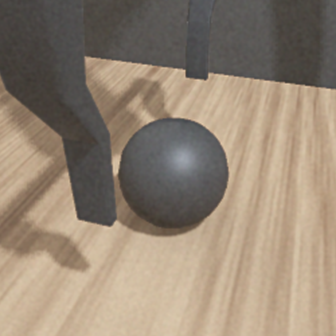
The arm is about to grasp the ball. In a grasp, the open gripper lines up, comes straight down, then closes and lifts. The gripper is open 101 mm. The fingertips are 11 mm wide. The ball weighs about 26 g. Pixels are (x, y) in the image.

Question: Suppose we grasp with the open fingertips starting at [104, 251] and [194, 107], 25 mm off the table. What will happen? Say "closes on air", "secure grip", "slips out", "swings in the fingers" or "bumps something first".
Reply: secure grip
